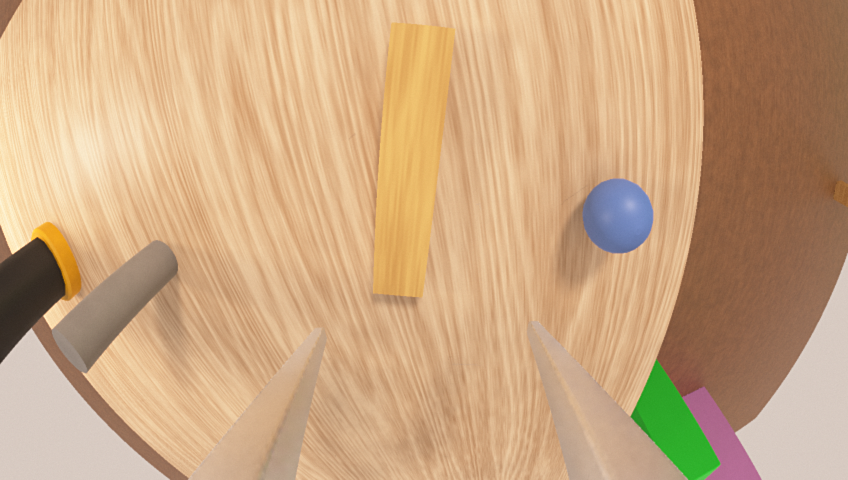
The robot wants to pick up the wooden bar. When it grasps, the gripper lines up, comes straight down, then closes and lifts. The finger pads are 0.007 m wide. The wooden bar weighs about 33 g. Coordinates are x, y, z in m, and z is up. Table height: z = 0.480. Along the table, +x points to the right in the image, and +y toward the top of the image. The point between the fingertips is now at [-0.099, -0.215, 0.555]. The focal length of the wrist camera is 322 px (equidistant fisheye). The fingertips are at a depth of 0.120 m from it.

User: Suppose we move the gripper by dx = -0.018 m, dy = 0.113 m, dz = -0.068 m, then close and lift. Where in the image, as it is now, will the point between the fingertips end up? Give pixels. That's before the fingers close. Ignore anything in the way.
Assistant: [387, 38]

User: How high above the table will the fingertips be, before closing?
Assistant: 0.007 m

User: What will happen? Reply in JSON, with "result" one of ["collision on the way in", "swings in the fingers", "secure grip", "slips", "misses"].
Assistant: {"result": "secure grip"}

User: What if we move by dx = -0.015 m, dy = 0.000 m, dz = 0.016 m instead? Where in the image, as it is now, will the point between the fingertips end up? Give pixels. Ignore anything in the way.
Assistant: [385, 363]

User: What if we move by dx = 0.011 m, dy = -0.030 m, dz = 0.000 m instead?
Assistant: [452, 381]

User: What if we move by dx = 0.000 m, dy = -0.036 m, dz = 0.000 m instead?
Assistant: [426, 389]
